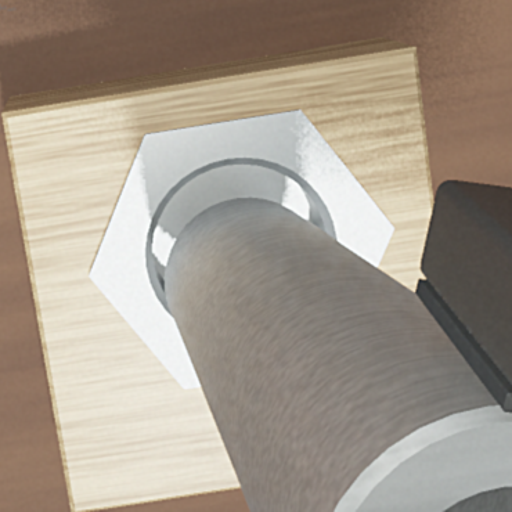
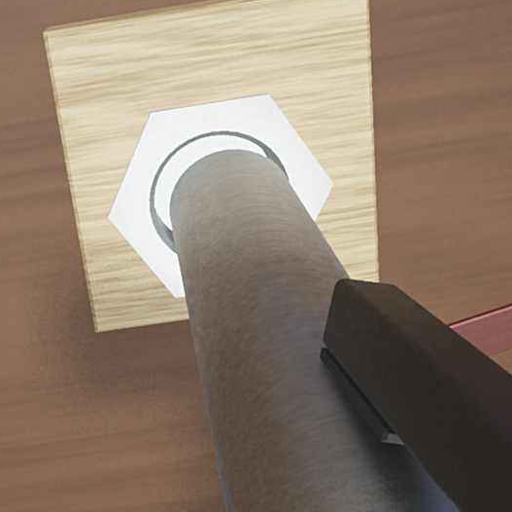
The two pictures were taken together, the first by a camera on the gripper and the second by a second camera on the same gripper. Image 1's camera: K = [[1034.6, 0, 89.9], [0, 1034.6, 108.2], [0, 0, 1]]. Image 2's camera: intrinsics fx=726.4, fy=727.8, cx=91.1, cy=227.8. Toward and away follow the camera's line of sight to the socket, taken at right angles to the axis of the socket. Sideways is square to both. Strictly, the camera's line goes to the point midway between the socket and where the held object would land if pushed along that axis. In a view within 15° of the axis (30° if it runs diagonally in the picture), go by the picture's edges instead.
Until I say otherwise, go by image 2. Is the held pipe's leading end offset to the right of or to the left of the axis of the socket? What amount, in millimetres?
Right, 1.7 mm
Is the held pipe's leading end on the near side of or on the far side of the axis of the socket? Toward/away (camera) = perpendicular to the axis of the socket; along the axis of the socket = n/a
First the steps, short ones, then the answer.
Image 2: leading end at [230, 207], socket at [219, 200]
Image 1: leading end at [247, 280], socket at [241, 252]
Let g be the gap along the axis, d the offset away from image 2's camera, and s the offset to the right in image 2
s ≈ 1.7 mm
In image 2 it looks 3.2 mm out along the axis: 0.32 g + 0.95 d - 0.01 s = 3.2
In image 1 it looks 5.9 mm out along the axis: 0.32 g - 0.95 d + 0.05 s = 5.9
Solving: g = 14.1 mm, d = -1.4 mm
=> Near side
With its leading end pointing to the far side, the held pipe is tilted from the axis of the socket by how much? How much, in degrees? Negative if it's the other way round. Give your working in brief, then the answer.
Leading end at [230, 207]
50 mm back along its center line: [263, 291]
If it were straight, that would be at [267, 271]
The difference has a component of 16.3 px to the far side
At about 3.98 px/mm, that's 16.3 / 3.98 = 4.1 mm
Its rear end leans asin(4.1 / 50) = 5° that way, so its leading end points to the near side
=> -5
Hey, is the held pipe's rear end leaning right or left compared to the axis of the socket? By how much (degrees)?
Left, 4°
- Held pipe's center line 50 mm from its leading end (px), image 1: [298, 343]
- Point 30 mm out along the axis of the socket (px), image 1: [264, 295]
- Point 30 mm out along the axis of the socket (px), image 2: [237, 231]
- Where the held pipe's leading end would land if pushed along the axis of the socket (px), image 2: [222, 194]
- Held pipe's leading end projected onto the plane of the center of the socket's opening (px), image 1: [237, 261]
